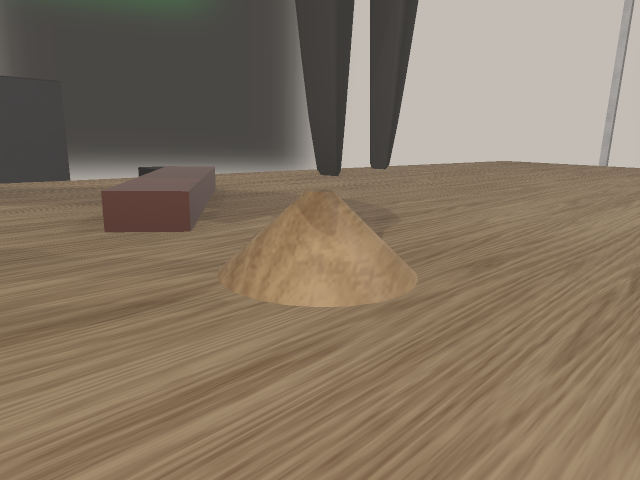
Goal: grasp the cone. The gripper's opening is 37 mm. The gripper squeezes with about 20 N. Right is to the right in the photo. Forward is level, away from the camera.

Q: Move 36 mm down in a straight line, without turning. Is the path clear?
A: No.
